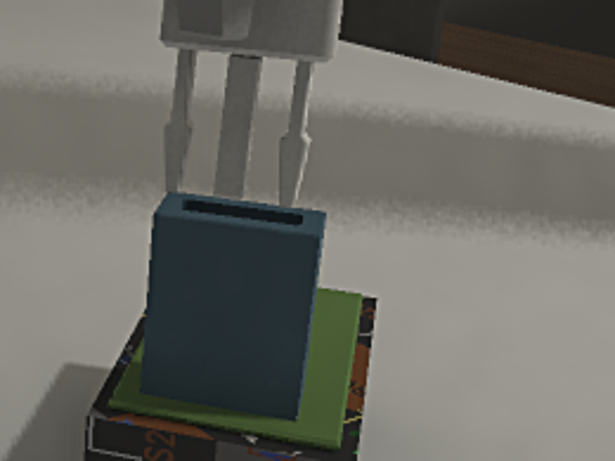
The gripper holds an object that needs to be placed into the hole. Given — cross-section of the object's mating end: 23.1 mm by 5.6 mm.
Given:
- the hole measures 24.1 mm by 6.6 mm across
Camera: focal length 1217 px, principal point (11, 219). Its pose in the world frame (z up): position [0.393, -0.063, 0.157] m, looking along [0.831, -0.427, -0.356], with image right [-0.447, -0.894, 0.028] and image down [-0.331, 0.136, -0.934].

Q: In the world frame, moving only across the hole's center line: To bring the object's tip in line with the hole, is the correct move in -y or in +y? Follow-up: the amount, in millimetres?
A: -y, 26.0 mm
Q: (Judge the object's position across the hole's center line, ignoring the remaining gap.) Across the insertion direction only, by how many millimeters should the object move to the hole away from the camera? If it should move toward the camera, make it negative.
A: +39.2 mm
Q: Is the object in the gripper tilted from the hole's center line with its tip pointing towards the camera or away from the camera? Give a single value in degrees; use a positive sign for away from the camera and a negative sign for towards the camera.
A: -7
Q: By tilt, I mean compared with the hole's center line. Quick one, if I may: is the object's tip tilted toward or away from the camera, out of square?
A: Toward
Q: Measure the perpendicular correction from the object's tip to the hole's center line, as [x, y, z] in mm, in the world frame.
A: [29.4, -26.0, 0.0]
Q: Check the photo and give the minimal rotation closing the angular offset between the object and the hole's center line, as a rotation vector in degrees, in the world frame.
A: [-5, -5, 0]
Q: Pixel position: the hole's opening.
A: (240, 212)
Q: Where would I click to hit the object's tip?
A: (229, 196)
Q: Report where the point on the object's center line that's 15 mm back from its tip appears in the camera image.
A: (240, 104)
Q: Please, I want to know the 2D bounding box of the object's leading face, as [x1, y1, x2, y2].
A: [163, 184, 296, 208]
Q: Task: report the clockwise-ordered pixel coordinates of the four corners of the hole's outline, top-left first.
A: (183, 198), (304, 214), (301, 226), (176, 209)
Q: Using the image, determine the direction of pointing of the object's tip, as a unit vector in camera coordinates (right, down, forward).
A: [-0.07, 0.97, 0.24]
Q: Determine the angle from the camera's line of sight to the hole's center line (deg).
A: 70°
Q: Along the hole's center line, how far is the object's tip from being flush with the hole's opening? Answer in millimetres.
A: 16.7 mm
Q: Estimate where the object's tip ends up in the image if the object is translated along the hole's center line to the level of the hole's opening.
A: (220, 290)
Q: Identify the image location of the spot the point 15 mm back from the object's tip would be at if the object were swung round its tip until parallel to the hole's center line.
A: (238, 106)
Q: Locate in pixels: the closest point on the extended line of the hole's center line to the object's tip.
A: (249, 130)
